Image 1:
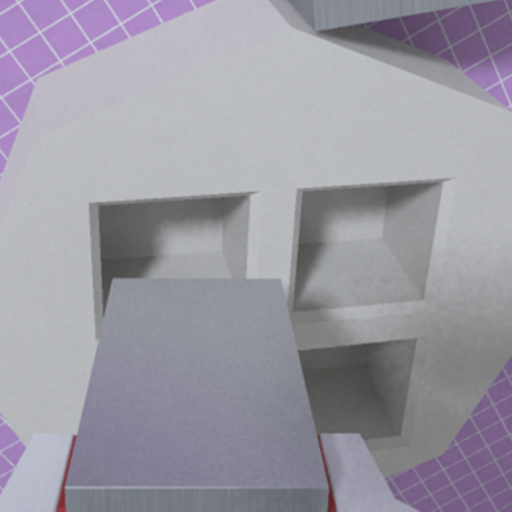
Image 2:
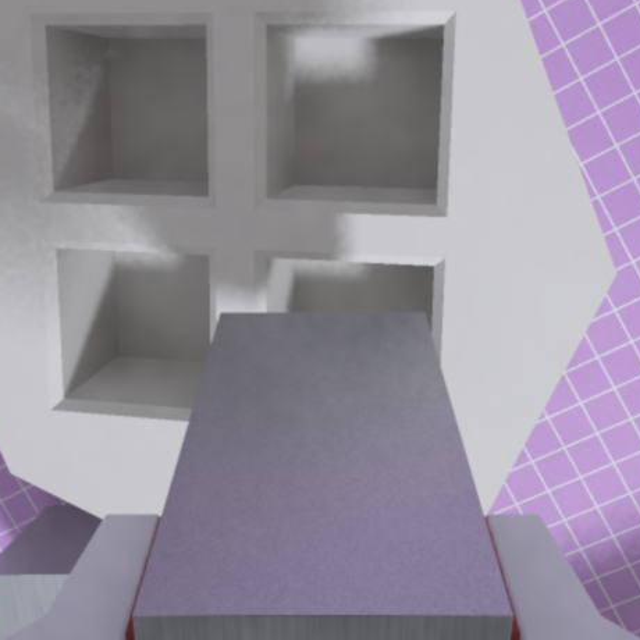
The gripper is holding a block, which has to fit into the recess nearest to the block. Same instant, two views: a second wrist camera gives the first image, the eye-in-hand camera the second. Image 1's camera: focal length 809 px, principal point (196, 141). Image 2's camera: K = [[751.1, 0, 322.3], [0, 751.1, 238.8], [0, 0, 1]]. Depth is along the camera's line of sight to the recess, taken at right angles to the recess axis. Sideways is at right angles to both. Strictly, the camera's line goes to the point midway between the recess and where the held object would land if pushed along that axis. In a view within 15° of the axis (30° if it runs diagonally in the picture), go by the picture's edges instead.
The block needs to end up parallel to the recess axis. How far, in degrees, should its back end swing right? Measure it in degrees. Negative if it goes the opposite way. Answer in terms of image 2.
-12
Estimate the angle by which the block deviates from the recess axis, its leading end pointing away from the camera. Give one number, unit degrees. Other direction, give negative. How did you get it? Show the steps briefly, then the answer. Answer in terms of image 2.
Leading end at (322, 400)
30 mm back along its center line: (322, 534)
If it were straight, that would be at (283, 494)
The difference has a component of 24.3 px away from the camera
At about 7.4 px/mm, that's 24.3 / 7.4 = 3.3 mm
Its back end leans asin(3.3 / 30) = 6° that way, so its leading end points towards the camera
Answer: -6
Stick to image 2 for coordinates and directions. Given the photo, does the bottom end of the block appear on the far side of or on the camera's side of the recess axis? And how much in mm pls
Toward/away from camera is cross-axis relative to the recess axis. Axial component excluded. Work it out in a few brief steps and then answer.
Image 2: leading end at (322, 400), recess at (345, 346)
Image 1: leading end at (196, 353), recess at (176, 269)
Let g be the gap along the axis, d the offset away from image 2's camera, and s the offset to the right in image 2
s ≈ 0.0 mm
In image 2 it looks 9.3 mm out along the axis: 0.33 g + 0.94 d = 9.3
In image 1 it looks 16.3 mm out along the axis: 0.58 g - 0.69 d - 0.43 s = 16.3
Solving: g = 28.1 mm, d = 0.0 mm
Answer: 0.0 mm
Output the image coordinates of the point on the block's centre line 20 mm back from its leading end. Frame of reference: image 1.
(196, 416)
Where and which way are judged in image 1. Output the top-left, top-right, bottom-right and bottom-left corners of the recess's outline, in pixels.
(98, 210), (252, 199), (246, 322), (104, 335)
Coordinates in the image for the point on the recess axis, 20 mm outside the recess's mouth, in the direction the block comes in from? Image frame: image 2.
(330, 382)
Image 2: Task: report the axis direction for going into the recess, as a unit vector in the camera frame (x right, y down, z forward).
[0.16, -0.17, 0.97]
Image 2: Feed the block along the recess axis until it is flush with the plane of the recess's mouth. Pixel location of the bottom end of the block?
(345, 346)
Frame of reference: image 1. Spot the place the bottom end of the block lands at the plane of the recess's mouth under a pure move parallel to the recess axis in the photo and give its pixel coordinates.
(176, 269)
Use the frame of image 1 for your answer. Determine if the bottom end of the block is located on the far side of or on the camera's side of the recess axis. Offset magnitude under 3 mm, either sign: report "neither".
neither
